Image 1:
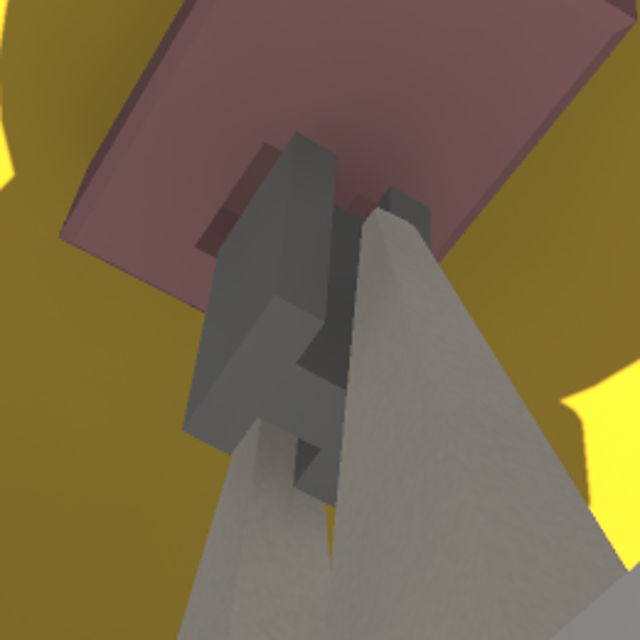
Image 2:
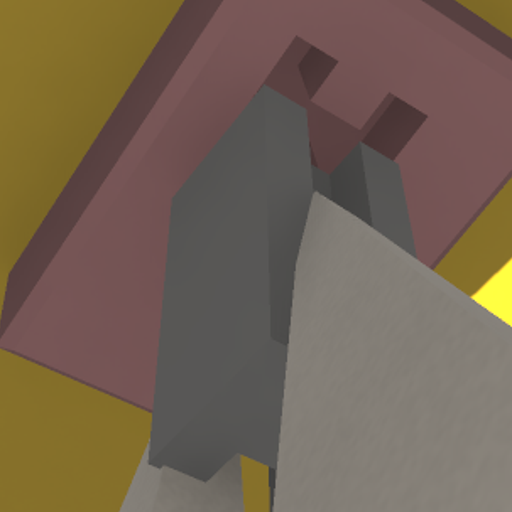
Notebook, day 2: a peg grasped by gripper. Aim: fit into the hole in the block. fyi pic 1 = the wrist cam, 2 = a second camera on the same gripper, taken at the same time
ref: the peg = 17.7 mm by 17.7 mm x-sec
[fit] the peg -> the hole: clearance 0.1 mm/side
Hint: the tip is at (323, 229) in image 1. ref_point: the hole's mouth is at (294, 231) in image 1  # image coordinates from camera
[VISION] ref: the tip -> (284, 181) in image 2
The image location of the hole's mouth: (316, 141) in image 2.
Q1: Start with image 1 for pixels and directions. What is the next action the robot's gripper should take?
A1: Swing the peg's rear end 3 deg to the left and 9 deg away from the viewer, pivoting on its tip. Move the peg 0.003 m to the left and 0.004 m away from the viewer. Then push it straight in.

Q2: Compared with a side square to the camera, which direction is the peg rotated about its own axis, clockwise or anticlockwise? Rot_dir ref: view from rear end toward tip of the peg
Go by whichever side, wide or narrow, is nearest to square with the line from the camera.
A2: clockwise
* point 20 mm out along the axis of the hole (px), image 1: (270, 339)
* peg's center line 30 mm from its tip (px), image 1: (311, 370)
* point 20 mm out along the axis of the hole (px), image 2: (347, 233)
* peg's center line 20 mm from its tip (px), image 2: (290, 307)
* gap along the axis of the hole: 0.004 m
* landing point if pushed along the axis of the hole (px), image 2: (280, 166)
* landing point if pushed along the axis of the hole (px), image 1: (326, 211)
